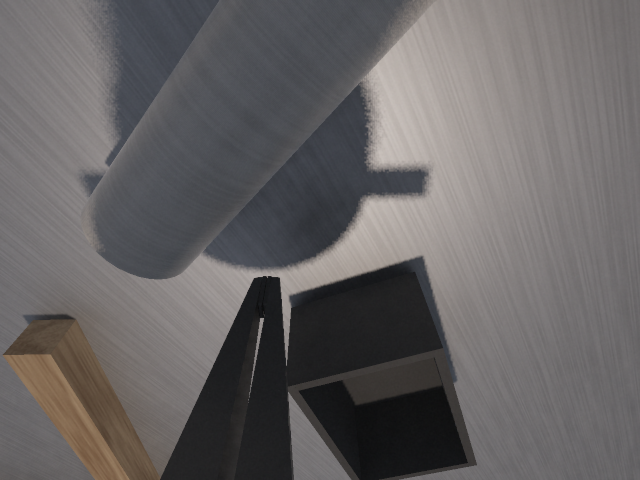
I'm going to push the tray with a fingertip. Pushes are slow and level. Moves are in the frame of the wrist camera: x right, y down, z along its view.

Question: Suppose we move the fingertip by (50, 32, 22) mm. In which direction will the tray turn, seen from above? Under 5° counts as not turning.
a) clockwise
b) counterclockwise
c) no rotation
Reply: a

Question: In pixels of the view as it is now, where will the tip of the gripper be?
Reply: (384, 346)

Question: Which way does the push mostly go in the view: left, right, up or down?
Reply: right

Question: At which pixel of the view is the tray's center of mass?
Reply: (382, 378)

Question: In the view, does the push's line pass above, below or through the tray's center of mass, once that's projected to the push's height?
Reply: Above it

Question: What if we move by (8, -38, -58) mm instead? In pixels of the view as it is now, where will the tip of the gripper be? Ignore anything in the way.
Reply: (269, 153)

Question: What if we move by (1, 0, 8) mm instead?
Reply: (274, 280)

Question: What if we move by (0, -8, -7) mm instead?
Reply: (265, 262)

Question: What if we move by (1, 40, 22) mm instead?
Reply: (277, 363)

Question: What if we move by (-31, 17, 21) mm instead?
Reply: (205, 313)

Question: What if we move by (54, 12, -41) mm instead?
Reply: (438, 341)
